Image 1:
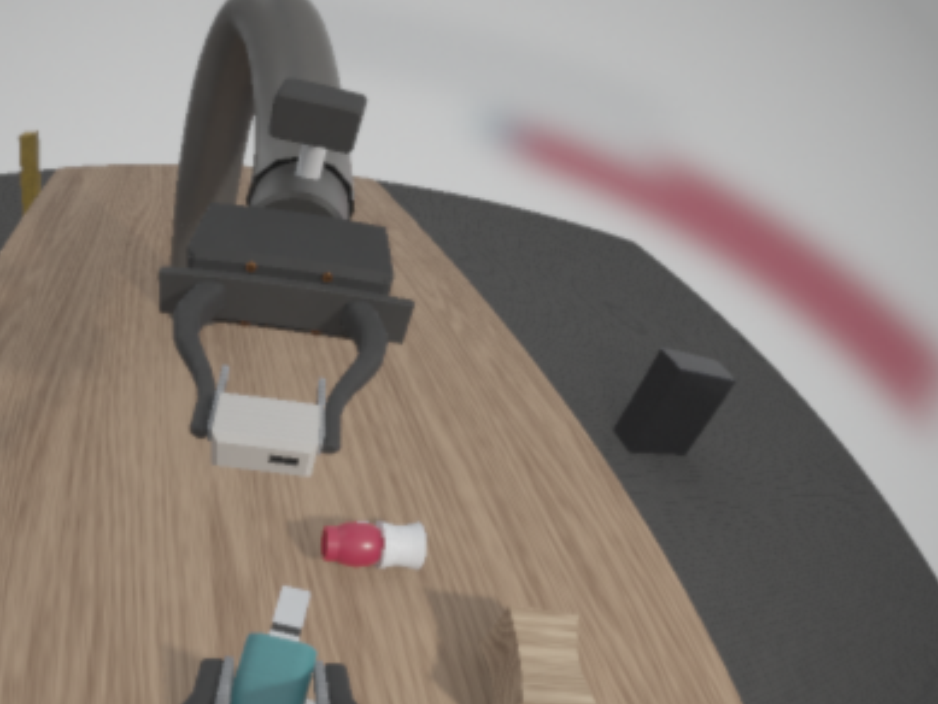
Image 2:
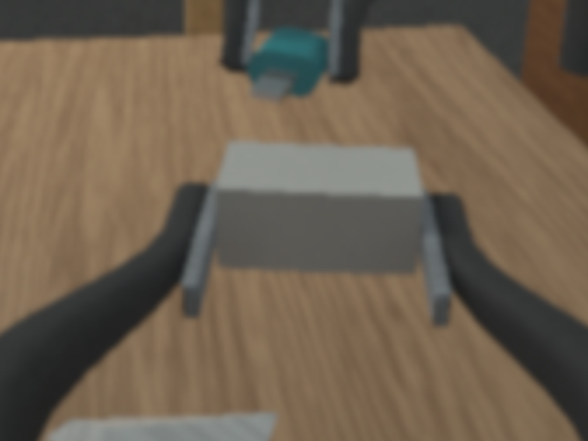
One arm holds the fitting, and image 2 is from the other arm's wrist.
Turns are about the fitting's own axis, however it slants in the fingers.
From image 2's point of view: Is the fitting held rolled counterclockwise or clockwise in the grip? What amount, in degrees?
0 degrees
